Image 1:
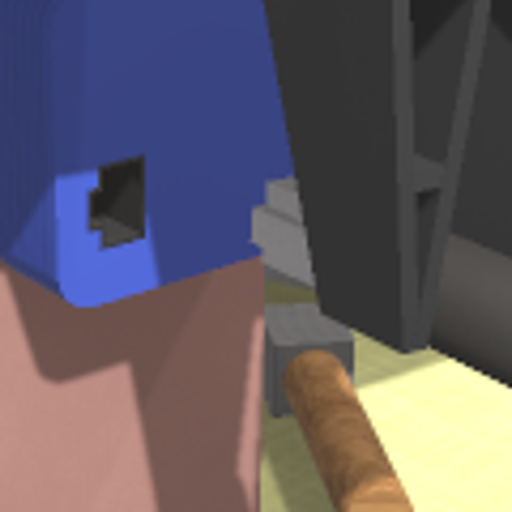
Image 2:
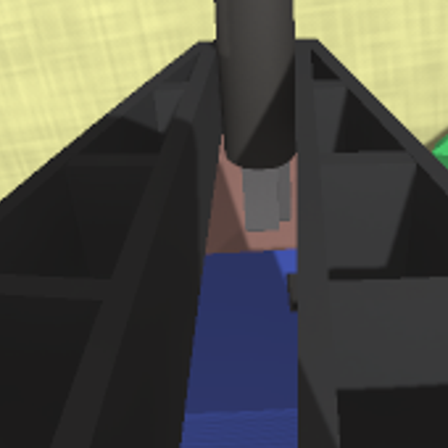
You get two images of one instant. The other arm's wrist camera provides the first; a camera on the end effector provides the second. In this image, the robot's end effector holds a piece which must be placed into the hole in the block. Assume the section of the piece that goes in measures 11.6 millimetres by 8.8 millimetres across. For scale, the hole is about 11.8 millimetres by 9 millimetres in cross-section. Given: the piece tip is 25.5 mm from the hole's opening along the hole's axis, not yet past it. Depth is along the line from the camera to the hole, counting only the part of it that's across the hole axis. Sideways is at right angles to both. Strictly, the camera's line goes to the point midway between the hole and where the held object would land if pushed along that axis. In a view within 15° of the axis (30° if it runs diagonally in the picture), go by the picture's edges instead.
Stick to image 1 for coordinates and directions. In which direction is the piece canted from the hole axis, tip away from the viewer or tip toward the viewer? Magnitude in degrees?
0°
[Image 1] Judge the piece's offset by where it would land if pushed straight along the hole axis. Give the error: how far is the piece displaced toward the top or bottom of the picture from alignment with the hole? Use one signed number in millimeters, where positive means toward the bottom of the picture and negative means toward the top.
-7.8 mm
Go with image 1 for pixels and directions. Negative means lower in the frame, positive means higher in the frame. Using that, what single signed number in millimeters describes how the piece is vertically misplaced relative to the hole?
+7.8 mm
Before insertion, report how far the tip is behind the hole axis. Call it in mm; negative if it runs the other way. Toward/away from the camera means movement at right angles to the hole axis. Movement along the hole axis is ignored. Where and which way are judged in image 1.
5.4
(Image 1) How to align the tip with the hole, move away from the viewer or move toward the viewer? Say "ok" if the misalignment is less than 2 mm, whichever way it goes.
Toward
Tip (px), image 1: x=281, y=217
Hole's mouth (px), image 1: x=122, y=202
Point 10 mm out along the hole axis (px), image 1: x=163, y=222
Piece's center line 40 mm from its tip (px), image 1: x=494, y=315
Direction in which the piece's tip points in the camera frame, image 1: [-0.60, -0.28, 0.75]
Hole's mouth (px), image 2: x=305, y=290
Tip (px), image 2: x=263, y=214
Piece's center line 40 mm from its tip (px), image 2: x=255, y=27
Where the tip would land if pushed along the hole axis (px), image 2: x=268, y=304
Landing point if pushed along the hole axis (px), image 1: x=170, y=166
